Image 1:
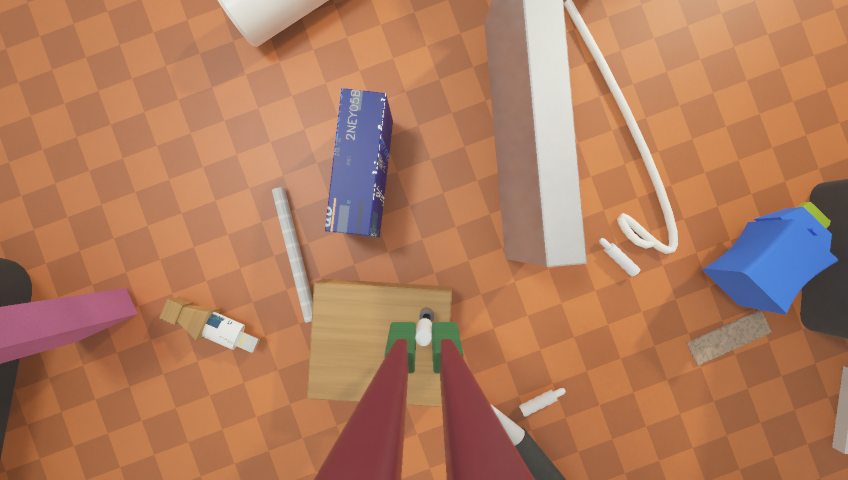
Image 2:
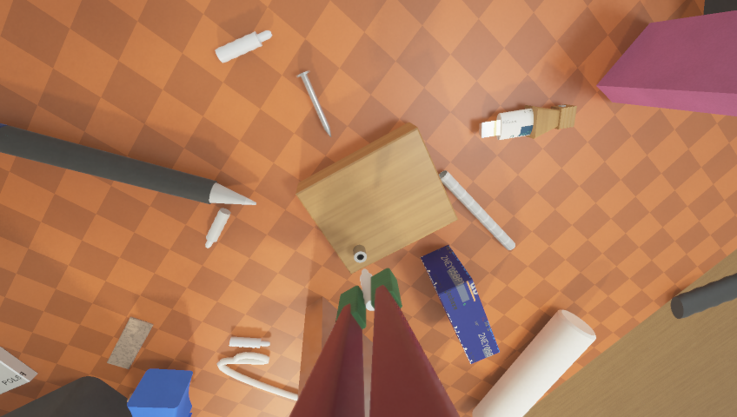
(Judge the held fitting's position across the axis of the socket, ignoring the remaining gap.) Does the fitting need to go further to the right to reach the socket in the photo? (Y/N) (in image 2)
N
